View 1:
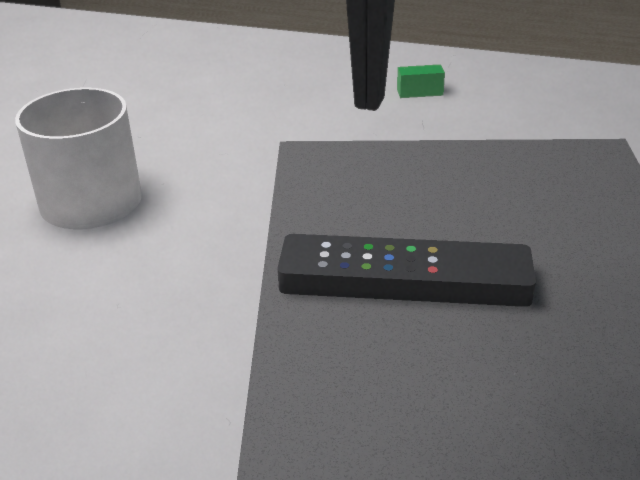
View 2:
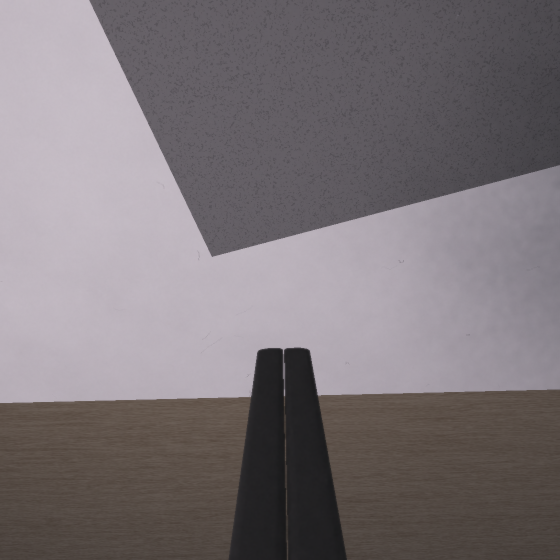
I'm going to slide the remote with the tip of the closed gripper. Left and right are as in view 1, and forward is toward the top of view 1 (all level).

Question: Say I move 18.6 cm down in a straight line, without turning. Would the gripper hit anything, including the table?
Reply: No
